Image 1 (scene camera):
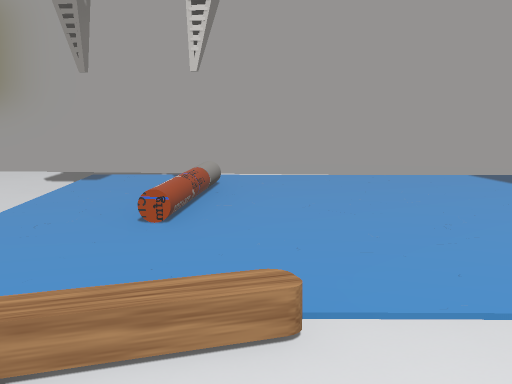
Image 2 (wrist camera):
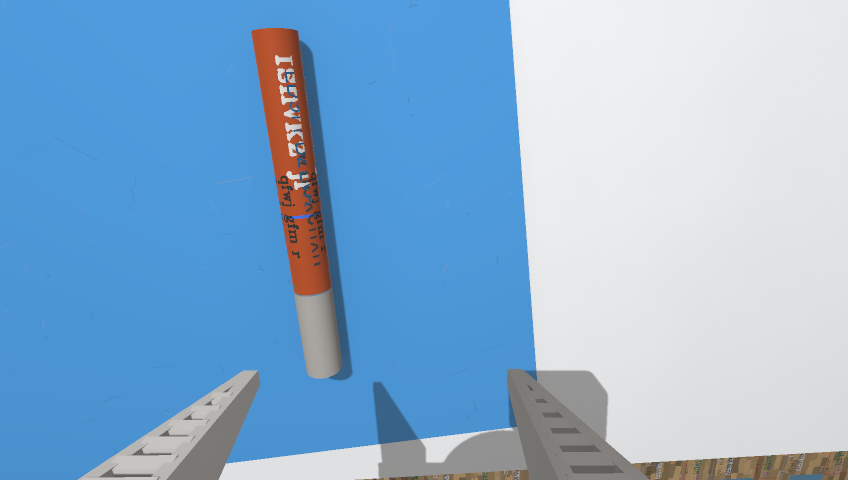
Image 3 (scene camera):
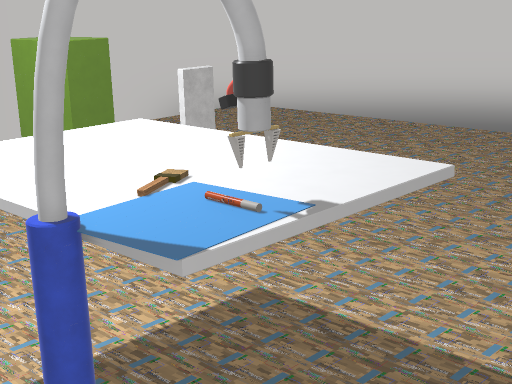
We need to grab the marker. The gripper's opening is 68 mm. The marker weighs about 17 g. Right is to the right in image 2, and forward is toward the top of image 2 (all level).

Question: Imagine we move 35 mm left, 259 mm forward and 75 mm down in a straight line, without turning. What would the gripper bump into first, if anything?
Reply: The paintbrush
